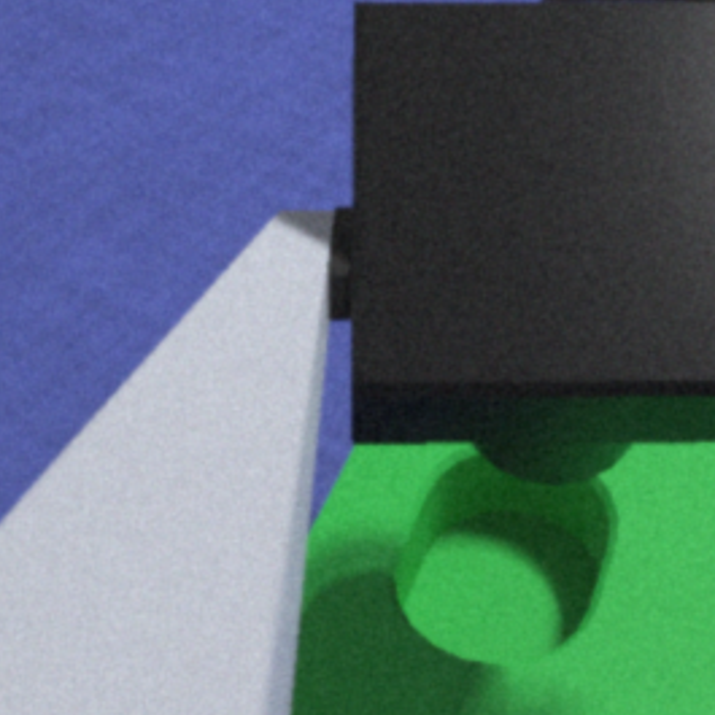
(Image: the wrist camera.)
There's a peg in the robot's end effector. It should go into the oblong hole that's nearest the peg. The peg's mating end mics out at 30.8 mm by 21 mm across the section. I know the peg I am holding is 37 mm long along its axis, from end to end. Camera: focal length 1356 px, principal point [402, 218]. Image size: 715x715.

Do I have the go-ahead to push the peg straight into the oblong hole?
Not yet. Swing the peg's back end 3.7° left and 19.6° farther from the camera, pivoting on its lower end. Twist it 20.7° clockwise, as seen from its back end. Shift the peg 3 mm left and 2 mm closer to the camera. Then slide it straight in.

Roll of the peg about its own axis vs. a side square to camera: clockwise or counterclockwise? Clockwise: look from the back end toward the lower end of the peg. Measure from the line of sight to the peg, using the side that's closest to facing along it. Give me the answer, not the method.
counterclockwise

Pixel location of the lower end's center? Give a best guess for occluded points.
[545, 356]

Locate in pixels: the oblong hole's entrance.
[505, 543]

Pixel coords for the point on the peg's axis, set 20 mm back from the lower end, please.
[567, 267]

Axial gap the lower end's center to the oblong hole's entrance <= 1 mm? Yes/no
no

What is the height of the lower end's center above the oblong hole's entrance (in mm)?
31

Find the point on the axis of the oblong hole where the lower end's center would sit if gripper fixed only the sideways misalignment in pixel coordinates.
[517, 364]

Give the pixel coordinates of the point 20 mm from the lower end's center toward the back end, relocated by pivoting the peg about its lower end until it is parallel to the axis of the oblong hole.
[557, 217]

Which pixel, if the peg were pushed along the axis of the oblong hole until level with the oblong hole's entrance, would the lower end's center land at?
[530, 535]
